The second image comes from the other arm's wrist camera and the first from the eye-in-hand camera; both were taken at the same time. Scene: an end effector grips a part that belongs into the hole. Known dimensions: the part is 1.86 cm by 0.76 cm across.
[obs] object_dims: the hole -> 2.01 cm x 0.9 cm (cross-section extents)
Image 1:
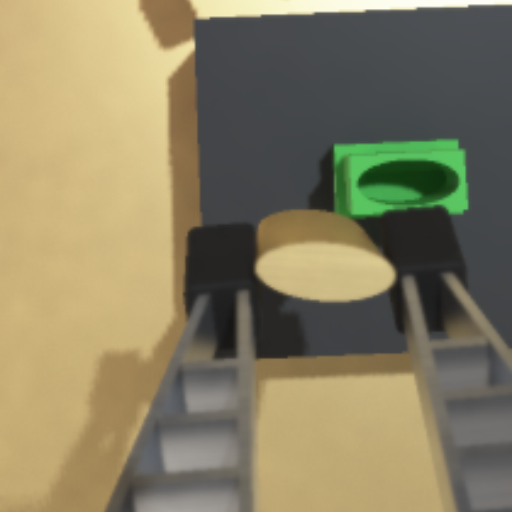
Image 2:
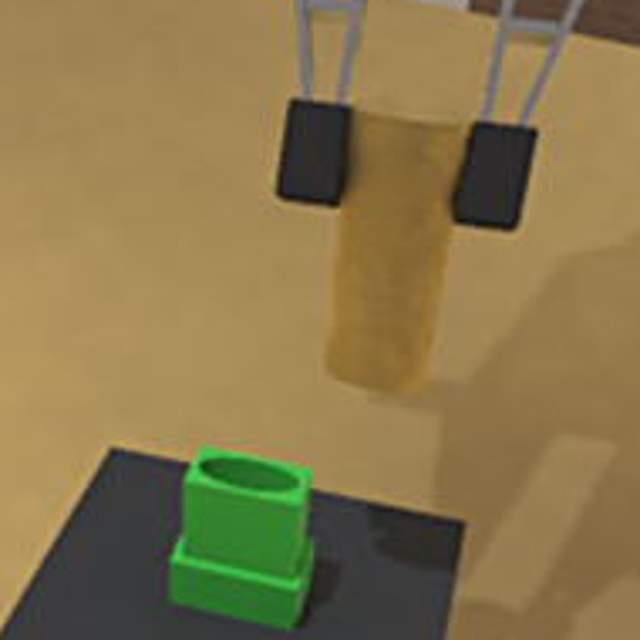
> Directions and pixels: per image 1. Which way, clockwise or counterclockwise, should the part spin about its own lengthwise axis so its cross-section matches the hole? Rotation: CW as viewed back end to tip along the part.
counterclockwise
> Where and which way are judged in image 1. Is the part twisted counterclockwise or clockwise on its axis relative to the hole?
clockwise
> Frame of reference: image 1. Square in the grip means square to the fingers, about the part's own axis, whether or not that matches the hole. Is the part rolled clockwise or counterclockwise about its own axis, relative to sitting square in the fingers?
clockwise
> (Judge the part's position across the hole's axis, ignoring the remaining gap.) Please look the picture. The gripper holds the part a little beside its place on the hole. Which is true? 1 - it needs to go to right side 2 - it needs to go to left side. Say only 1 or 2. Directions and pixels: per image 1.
1
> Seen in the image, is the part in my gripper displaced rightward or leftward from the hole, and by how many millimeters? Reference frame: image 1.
Leftward, 19.5 mm
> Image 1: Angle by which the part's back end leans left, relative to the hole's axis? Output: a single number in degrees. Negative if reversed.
-1
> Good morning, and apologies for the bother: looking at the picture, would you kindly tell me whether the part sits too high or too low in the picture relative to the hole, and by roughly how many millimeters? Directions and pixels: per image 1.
Too low, by 7.7 mm
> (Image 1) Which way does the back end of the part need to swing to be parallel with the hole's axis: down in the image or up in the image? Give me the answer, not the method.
up
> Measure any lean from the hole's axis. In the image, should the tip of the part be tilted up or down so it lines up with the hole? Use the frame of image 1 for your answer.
down
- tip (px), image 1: (310, 231)
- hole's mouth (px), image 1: (408, 182)
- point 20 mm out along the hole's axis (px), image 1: (420, 186)
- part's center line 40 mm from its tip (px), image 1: (322, 264)
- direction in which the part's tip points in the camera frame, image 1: [0.00, 0.11, 0.99]
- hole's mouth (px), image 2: (248, 474)
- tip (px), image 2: (372, 378)
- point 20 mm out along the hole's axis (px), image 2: (255, 388)
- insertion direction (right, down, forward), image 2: [-0.02, 0.74, 0.67]
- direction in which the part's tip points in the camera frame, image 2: [-0.02, 0.77, 0.64]
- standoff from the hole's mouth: 22.1 mm
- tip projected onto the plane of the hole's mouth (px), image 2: (357, 474)
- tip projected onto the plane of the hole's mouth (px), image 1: (308, 222)
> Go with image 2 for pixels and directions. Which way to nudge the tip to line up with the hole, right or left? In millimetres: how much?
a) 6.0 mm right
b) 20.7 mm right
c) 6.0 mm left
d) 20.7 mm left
d
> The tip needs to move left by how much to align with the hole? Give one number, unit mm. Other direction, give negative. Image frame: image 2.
+20.7
